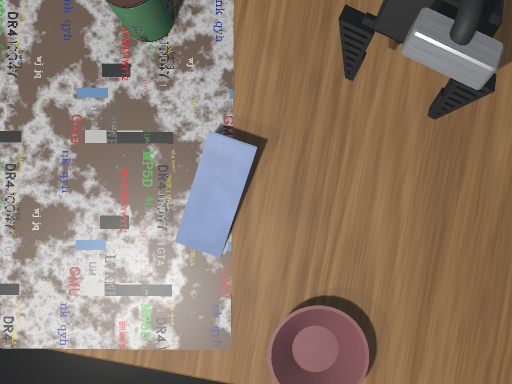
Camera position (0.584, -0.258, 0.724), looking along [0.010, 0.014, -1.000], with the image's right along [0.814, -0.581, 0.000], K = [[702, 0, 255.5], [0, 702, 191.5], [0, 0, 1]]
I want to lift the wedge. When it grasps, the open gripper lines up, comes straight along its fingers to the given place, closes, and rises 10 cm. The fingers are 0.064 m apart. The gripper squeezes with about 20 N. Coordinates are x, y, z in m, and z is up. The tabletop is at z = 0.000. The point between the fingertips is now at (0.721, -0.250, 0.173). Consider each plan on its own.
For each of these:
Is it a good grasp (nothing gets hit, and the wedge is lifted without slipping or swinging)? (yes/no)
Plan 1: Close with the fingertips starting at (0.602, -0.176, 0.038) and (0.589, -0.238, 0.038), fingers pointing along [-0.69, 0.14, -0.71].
no
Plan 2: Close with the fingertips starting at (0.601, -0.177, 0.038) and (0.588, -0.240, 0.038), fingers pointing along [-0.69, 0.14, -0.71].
no
